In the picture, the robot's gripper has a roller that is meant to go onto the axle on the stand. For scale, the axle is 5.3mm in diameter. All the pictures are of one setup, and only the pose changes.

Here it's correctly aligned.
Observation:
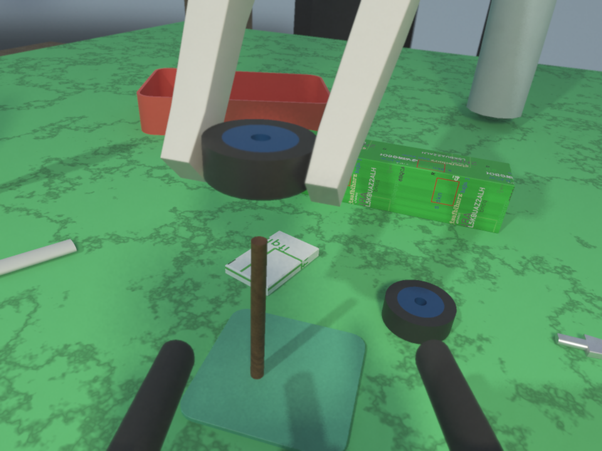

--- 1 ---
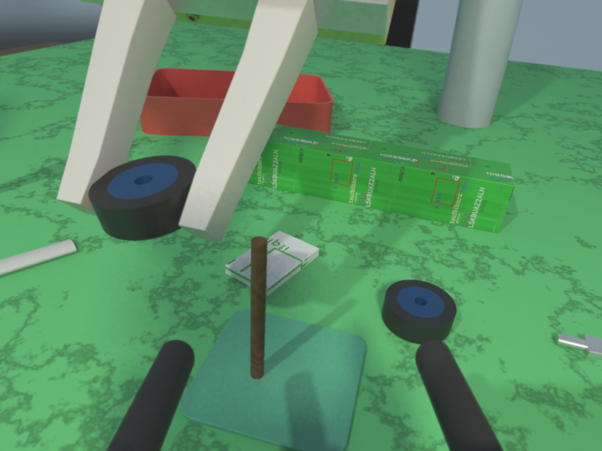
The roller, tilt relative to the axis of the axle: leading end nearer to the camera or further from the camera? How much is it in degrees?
further, 3°
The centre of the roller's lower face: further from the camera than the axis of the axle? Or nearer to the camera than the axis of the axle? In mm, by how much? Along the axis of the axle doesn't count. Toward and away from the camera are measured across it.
further, 13 mm
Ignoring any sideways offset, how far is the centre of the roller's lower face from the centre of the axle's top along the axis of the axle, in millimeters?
5 mm

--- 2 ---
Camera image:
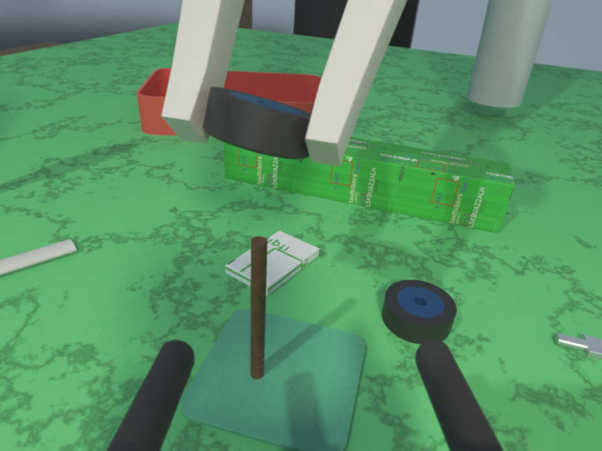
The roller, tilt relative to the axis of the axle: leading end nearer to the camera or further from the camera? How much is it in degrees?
nearer, 11°
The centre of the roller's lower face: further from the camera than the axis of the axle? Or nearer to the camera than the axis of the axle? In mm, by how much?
further, 7 mm
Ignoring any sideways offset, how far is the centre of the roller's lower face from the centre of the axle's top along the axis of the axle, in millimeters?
30 mm

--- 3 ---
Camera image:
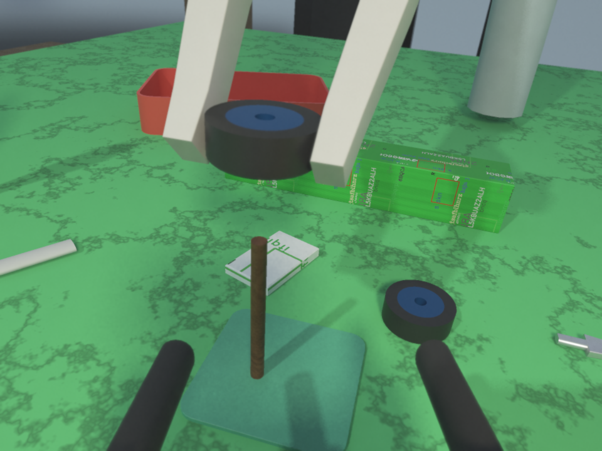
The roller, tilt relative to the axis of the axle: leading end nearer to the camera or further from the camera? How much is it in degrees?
0°
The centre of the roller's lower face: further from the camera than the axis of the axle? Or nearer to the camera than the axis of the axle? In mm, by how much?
further, 1 mm
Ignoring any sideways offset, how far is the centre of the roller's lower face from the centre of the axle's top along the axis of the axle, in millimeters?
28 mm

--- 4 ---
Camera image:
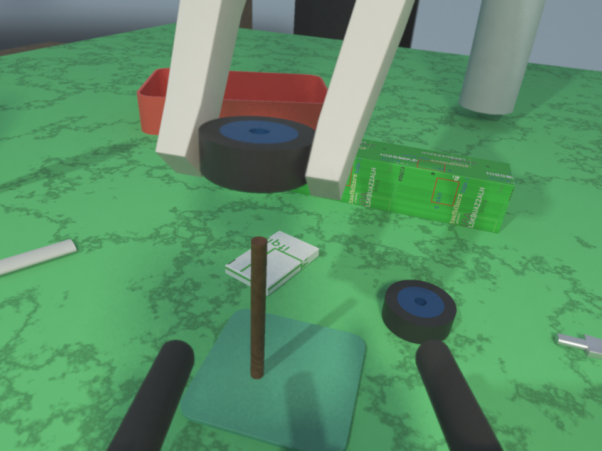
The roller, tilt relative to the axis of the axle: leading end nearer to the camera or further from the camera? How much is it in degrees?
nearer, 3°
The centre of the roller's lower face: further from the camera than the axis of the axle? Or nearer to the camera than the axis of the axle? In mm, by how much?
nearer, 2 mm
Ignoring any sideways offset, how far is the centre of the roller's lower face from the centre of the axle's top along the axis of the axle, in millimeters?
25 mm

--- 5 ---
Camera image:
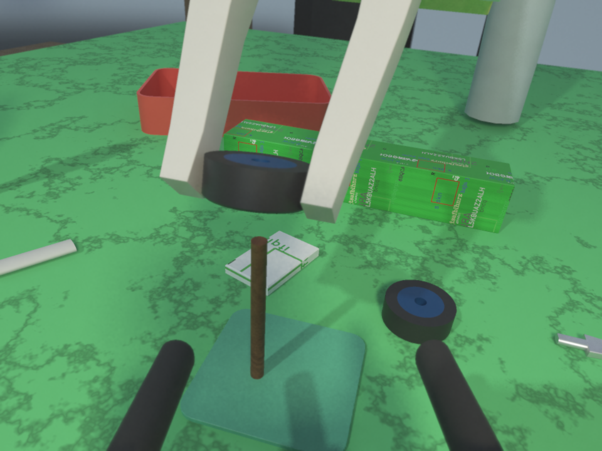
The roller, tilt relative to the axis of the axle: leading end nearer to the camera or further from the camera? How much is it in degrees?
nearer, 14°
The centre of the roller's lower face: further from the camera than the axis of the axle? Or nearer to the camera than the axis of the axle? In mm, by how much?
nearer, 1 mm
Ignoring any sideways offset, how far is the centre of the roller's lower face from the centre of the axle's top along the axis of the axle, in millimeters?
15 mm

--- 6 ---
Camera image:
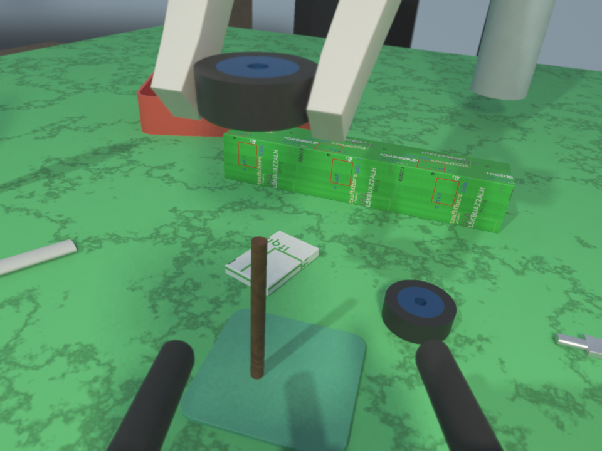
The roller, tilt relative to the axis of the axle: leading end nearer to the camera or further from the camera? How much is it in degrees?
further, 2°
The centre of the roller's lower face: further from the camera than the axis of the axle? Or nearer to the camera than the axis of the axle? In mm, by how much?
further, 1 mm
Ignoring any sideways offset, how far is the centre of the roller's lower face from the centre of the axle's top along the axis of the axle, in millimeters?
41 mm

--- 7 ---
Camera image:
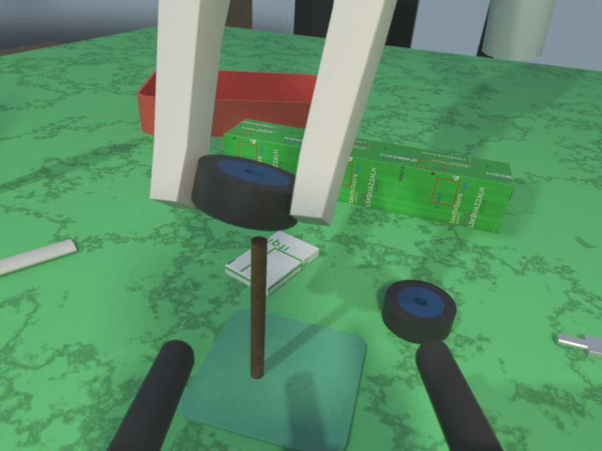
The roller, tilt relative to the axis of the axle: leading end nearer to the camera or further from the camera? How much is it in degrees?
nearer, 10°
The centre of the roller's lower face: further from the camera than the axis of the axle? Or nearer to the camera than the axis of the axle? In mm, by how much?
nearer, 2 mm
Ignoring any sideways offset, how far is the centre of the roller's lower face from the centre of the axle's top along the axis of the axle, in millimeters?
12 mm
